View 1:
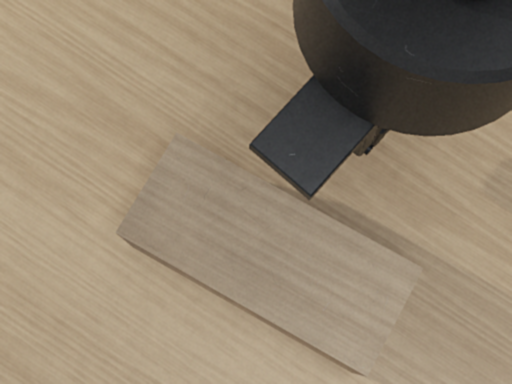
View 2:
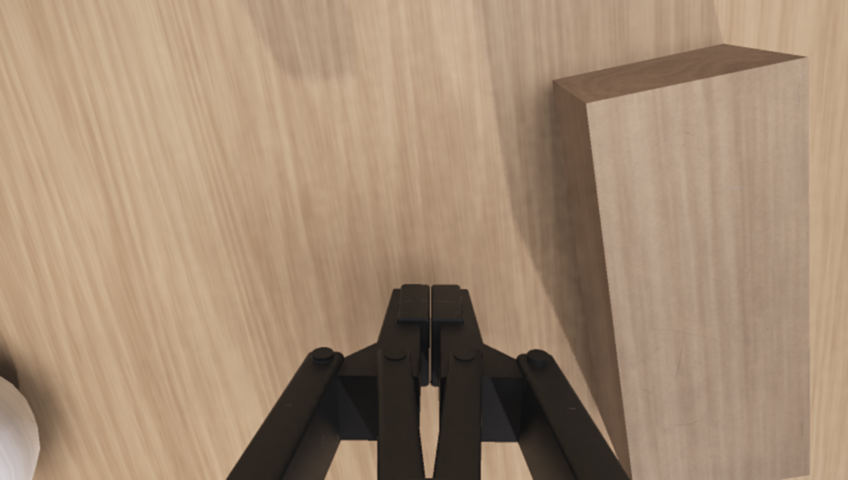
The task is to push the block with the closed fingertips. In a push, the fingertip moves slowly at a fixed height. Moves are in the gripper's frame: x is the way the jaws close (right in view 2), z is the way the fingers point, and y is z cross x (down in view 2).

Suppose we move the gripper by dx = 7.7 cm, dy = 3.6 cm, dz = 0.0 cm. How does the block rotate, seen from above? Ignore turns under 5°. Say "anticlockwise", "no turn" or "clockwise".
anticlockwise

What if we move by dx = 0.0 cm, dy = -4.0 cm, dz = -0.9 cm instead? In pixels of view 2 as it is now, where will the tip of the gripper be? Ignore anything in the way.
(429, 181)

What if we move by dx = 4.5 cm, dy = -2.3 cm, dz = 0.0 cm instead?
(606, 237)
